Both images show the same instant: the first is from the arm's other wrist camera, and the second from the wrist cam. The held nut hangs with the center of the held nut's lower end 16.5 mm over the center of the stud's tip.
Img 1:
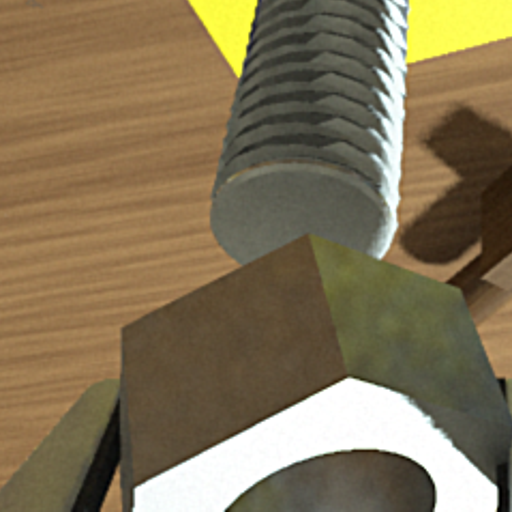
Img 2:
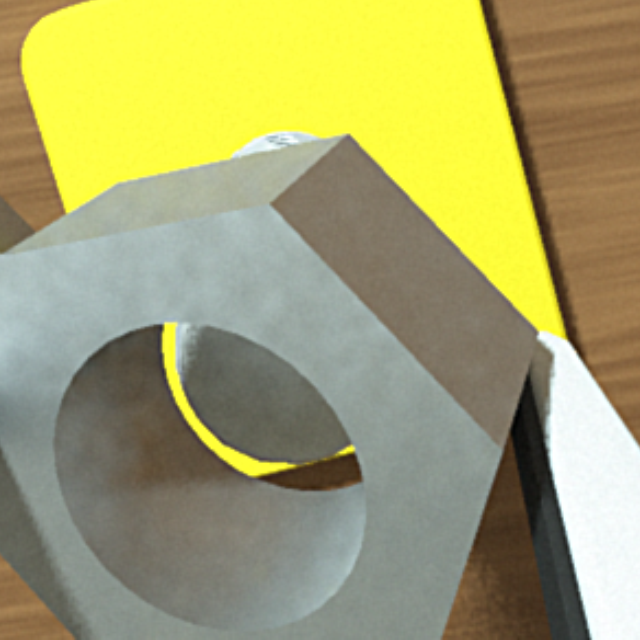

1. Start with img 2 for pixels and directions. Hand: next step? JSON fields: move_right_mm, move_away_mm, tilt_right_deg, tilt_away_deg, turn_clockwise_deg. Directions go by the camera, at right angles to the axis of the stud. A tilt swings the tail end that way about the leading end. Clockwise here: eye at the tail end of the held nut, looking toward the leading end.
{"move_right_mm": -0.2, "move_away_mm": 5.9, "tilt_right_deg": 18, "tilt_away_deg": -5, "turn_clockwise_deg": 0}

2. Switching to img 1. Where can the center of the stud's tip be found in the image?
(301, 230)

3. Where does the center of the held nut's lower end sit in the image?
(290, 373)

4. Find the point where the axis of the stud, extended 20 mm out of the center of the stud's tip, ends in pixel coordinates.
(280, 370)

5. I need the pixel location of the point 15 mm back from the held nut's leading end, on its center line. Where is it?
(315, 482)

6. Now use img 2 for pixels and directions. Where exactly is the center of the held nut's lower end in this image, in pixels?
(290, 364)

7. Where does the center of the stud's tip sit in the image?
(287, 361)

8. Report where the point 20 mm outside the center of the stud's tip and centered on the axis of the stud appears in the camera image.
(286, 444)

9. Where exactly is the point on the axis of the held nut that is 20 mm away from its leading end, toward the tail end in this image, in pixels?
(204, 478)

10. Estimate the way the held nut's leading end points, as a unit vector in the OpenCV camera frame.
[0.34, -0.22, 0.91]

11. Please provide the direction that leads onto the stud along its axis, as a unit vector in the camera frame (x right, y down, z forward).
[0.03, -0.16, 0.99]

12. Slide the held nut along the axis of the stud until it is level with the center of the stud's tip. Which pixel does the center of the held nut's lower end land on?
(290, 305)

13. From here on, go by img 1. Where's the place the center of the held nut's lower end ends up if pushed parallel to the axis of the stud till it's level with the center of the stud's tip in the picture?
(306, 260)

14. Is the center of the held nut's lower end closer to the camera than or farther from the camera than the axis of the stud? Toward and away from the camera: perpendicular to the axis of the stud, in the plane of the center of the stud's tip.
farther

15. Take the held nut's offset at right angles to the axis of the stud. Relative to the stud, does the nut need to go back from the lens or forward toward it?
Forward toward the lens, 5.8 mm.
